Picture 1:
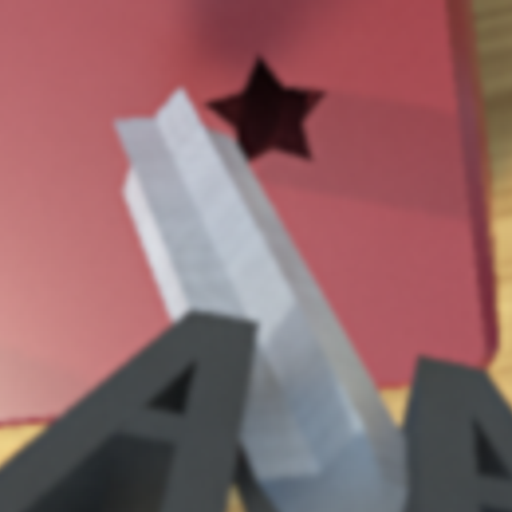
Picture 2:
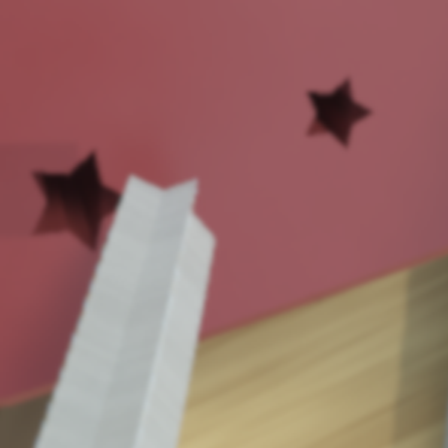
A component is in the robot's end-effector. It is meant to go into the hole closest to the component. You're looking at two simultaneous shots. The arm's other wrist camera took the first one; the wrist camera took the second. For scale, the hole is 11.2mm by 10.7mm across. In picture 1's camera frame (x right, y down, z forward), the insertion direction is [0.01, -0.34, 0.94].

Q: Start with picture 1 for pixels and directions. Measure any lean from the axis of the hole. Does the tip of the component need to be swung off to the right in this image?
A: Yes.
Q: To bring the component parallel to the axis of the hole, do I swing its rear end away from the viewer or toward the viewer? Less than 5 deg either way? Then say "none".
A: Away
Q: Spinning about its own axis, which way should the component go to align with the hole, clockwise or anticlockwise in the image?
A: It should go anticlockwise.
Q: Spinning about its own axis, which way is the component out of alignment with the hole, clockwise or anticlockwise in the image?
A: It's out clockwise.
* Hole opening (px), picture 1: [267, 116]
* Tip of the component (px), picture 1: [169, 147]
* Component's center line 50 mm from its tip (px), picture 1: [268, 356]
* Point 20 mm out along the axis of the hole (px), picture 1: [249, 201]
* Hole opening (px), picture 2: [77, 202]
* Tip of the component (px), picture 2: [162, 219]
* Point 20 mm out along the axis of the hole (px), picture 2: [91, 260]
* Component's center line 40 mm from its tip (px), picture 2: [104, 434]
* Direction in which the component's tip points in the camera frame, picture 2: [0.21, -0.35, 0.91]
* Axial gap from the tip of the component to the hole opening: 10.0 mm
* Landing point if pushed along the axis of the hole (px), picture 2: [150, 193]
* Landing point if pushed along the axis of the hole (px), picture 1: [182, 107]
